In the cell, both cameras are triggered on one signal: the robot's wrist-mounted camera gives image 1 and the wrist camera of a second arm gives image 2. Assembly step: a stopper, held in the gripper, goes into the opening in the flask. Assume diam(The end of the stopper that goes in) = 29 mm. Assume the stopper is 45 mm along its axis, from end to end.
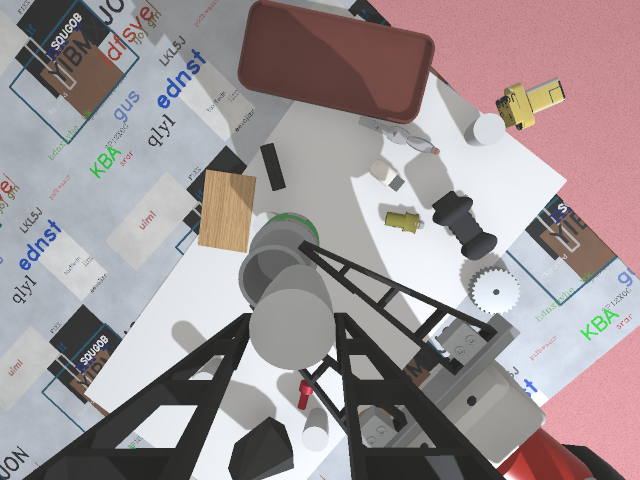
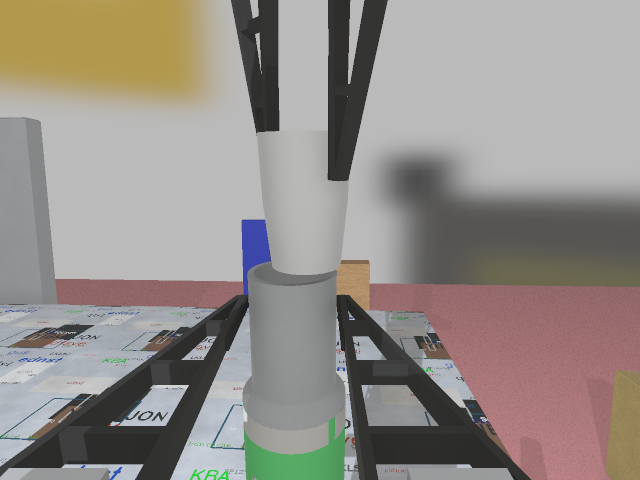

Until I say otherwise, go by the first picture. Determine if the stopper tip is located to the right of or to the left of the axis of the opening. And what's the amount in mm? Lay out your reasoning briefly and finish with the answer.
Tip at (299, 289), opening at (273, 279)
Gap along the axis ≈ 6.1 mm
Pushed straight in, it lands at (300, 285)
Its miss has a component of 26.9 px to the right
Scale that way ≈ 2.09 px/mm
Offset = 26.9 / 2.09 = 12.9 mm
Final answer: right, 12.9 mm
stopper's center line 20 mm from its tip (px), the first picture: (296, 304)
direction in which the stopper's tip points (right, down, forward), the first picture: [0.01, -0.20, 0.98]
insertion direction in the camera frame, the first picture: [0.00, -0.19, 0.98]
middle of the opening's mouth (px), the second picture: (292, 271)
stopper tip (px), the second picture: (306, 264)
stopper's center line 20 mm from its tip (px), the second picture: (305, 208)
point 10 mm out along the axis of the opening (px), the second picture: (292, 245)
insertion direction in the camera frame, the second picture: [0.00, 0.98, 0.22]
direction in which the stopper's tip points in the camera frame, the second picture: [0.01, 0.97, 0.23]
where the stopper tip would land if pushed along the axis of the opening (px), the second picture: (306, 280)
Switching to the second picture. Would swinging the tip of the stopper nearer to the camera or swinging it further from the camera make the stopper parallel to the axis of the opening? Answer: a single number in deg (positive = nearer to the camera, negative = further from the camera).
0
